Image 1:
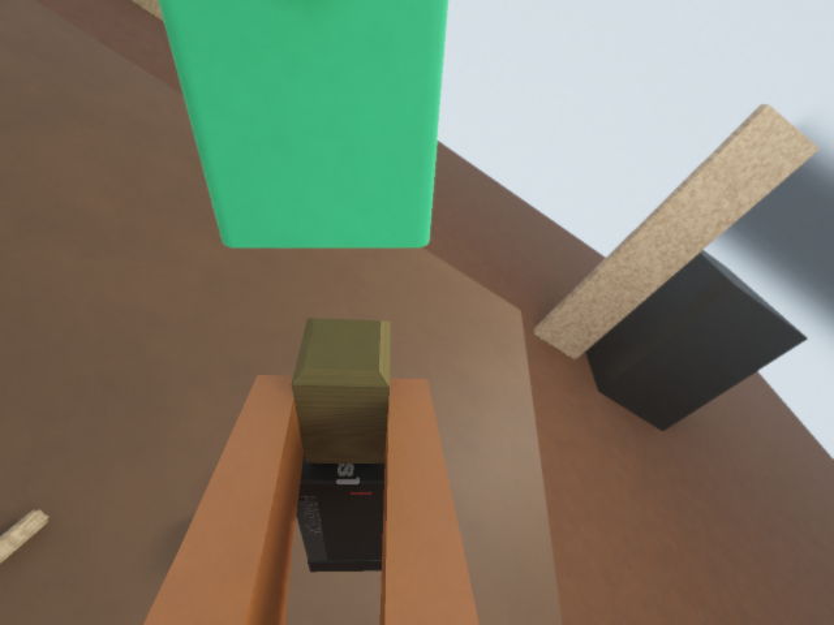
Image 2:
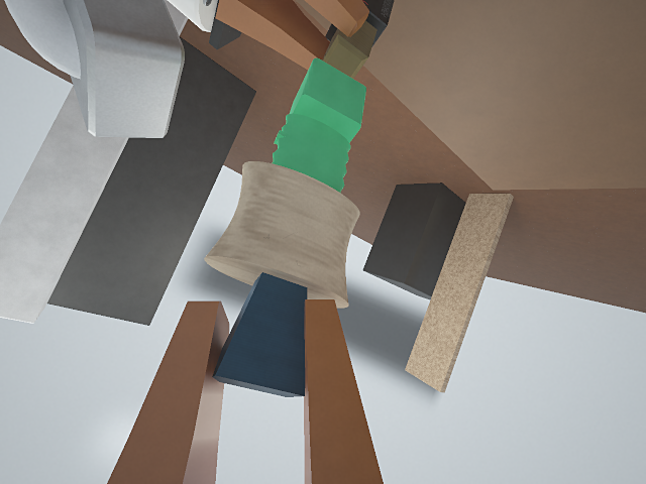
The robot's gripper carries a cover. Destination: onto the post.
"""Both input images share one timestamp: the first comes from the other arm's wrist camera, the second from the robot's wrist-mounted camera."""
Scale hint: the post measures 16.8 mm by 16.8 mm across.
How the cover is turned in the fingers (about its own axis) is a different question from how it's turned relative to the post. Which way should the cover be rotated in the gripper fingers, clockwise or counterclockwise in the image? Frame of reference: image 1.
Counterclockwise

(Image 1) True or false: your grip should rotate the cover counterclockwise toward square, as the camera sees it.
True

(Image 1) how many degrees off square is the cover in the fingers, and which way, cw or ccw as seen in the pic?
20.8° cw

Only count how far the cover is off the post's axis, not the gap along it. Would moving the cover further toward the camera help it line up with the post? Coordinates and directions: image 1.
No

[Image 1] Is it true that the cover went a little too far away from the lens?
No

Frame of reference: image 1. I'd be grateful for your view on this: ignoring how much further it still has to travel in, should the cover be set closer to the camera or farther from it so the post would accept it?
farther

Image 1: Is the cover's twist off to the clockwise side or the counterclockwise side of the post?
counterclockwise

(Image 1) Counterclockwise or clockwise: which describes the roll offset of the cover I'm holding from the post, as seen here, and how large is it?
Counterclockwise, 3.3°.

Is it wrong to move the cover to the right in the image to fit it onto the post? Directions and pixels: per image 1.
No

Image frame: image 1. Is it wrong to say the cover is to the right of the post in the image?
Yes

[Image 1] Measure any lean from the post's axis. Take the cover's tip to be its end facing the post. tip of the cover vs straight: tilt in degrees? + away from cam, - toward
-4.1°

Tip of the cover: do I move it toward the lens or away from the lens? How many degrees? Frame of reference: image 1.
Away from the lens, 4.1°

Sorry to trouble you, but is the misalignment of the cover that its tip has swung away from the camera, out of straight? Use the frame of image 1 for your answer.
No
